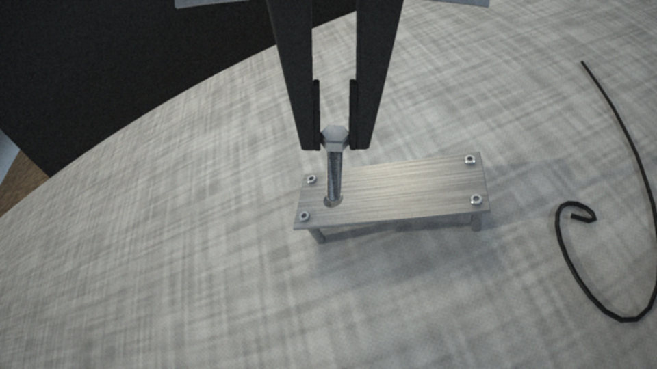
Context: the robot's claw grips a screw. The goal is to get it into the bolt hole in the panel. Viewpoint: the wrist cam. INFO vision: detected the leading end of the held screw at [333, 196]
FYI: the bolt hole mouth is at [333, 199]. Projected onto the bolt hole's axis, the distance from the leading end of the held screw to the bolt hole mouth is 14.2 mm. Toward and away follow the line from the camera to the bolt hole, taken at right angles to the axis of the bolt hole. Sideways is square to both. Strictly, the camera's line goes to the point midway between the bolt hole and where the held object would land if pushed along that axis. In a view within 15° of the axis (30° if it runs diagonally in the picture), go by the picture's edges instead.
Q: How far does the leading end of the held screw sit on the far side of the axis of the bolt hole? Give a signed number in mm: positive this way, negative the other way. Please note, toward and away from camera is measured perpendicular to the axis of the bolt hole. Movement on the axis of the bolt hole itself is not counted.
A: -11.3
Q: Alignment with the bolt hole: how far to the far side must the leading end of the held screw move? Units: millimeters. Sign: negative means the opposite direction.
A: 11.3
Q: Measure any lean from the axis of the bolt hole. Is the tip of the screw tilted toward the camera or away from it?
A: away
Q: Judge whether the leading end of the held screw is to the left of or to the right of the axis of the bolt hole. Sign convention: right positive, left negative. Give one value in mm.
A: 0.7
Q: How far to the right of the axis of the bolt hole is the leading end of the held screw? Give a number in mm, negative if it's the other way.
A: 0.7
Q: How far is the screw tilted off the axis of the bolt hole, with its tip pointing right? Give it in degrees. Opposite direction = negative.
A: -18.3
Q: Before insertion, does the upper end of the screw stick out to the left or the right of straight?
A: right
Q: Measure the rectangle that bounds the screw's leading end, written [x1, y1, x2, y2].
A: [326, 191, 340, 202]
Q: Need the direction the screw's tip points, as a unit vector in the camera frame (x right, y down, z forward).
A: [0.00, 0.64, 0.76]
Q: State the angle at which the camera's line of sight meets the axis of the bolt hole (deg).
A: 41.6°
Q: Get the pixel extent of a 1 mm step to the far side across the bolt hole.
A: 1.6
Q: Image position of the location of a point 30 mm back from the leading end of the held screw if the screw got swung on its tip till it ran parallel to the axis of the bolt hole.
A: [306, 147]
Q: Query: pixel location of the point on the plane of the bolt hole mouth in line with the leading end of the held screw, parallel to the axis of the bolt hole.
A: [343, 215]
